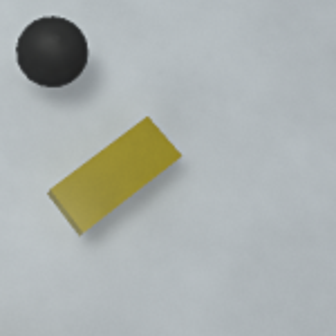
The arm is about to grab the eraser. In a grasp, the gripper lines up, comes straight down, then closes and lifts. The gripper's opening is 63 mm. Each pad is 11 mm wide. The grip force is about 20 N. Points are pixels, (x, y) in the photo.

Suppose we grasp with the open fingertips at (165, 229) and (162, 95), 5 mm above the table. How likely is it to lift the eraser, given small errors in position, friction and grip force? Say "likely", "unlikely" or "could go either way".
unlikely
